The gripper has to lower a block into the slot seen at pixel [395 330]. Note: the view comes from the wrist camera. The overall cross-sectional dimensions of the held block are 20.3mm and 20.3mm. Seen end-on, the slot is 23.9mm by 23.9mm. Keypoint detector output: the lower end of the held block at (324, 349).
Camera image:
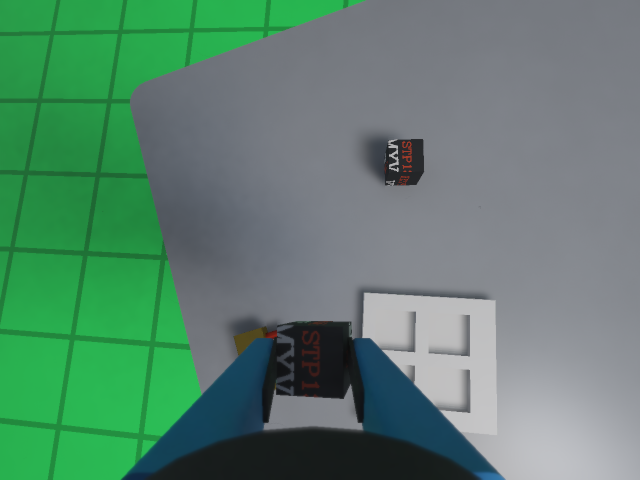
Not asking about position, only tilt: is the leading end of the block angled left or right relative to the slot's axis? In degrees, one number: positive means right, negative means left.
6

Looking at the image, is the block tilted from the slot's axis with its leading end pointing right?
Yes

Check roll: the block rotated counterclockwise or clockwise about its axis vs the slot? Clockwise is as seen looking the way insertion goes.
Counterclockwise

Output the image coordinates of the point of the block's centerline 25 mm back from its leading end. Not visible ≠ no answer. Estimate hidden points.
(309, 360)

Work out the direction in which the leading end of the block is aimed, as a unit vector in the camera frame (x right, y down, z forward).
[0.21, 0.15, 0.97]

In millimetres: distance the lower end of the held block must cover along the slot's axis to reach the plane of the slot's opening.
Unclear from nearly end-on: probably 78 to 102 mm. A look from the side would help.

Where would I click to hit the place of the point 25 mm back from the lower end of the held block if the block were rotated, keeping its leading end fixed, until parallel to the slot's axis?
(318, 361)

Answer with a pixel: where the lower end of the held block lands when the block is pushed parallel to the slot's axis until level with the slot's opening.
(334, 328)
